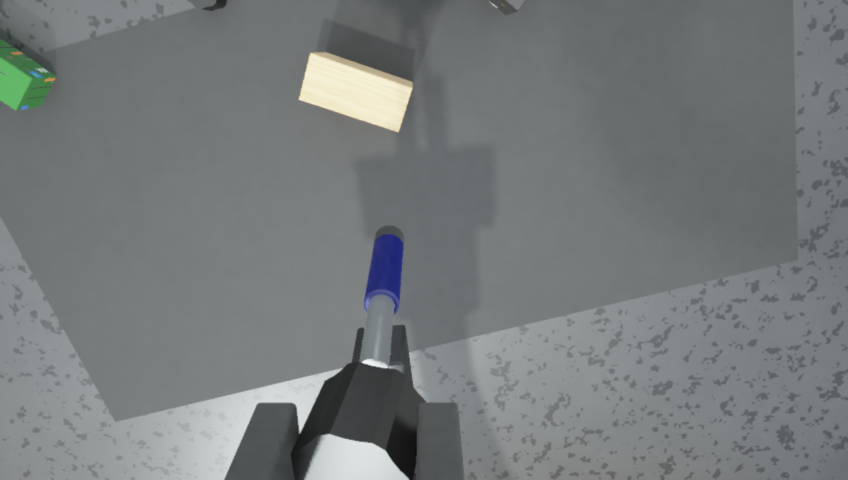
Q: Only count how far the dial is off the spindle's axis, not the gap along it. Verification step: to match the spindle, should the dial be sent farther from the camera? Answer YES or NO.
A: YES
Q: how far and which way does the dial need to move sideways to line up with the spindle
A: 1.1 mm left
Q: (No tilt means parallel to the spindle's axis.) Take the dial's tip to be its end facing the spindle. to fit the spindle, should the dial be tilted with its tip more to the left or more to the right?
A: left
